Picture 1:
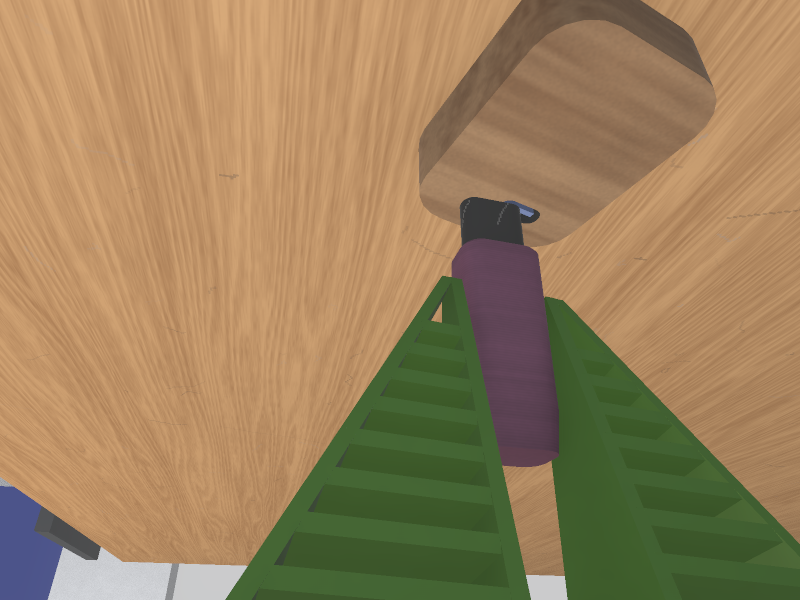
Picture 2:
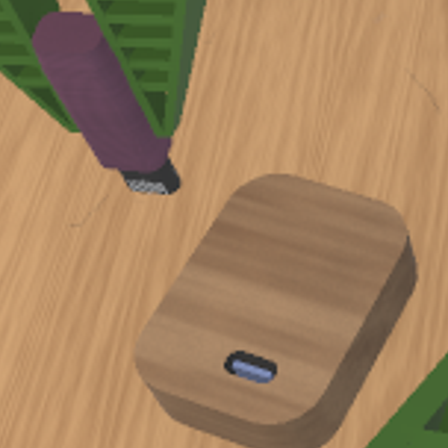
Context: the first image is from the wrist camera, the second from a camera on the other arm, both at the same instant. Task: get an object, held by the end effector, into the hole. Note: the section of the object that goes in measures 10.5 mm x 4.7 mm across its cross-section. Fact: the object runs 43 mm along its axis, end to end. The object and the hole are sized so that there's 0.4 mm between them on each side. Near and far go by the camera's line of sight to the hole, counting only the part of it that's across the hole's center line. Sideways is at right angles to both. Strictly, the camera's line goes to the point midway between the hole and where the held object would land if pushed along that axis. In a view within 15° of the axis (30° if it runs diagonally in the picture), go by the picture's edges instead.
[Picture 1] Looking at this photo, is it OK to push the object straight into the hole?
Not yet. Twist the object 14° clockwise, as seen from its tail end. Shift the object 5.4 mm to the right and 31.3 mm away from the viewer. Then slide it straight in.
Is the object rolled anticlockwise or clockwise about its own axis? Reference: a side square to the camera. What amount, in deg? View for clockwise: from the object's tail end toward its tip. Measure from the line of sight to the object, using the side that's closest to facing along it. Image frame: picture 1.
Clockwise, 26°
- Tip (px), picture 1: [489, 208]
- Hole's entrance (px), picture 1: [518, 212]
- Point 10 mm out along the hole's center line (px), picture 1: [522, 246]
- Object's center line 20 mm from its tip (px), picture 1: [498, 310]
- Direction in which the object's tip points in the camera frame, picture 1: [0.01, -0.86, 0.50]
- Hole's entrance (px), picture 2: [250, 367]
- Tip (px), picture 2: [155, 184]
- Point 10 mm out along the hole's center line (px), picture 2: [236, 341]
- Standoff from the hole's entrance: 24.1 mm
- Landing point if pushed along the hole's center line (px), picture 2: [193, 255]
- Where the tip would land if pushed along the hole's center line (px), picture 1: [480, 112]
